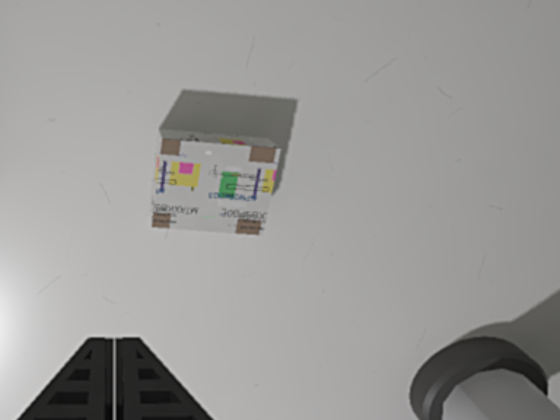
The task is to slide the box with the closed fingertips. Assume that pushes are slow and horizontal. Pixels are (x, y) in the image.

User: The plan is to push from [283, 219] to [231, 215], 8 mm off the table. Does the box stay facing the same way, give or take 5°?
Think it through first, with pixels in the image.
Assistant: In the image, it goes mostly left.
The center of mass is at [210, 182].
The push's line passes below the center of mass.
Pushing left, below the center of mass, turns it clockwise.
Answer: No
